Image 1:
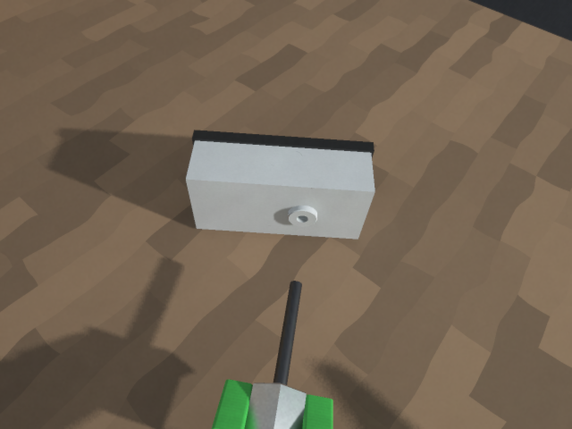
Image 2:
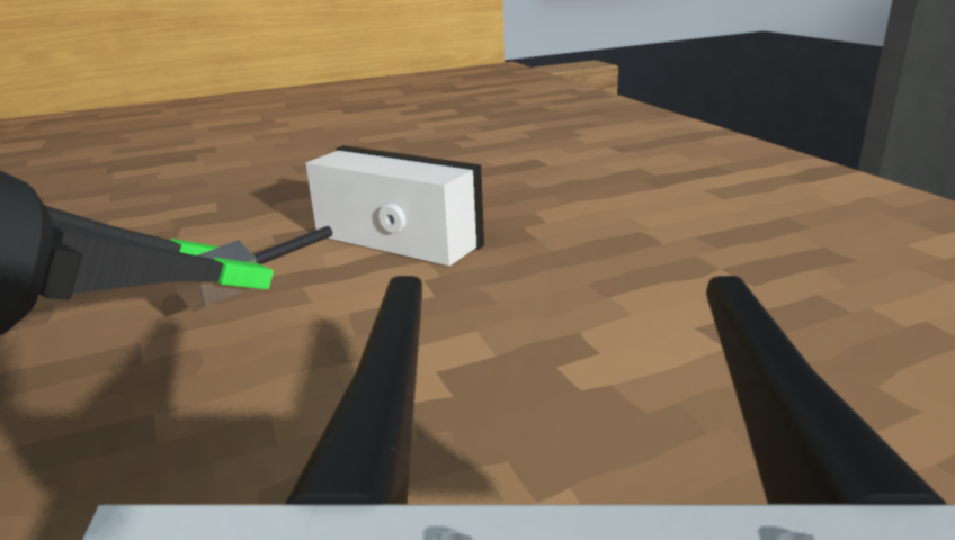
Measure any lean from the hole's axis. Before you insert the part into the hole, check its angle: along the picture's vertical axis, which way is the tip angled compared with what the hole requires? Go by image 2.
Down
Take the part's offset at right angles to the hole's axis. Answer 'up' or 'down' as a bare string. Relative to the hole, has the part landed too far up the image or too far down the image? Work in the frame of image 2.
up
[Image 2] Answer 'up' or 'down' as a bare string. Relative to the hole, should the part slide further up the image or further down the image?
down
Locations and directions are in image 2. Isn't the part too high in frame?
Yes
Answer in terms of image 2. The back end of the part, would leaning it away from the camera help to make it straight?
No
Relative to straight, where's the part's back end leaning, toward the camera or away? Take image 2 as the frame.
It's leaning away from the camera.
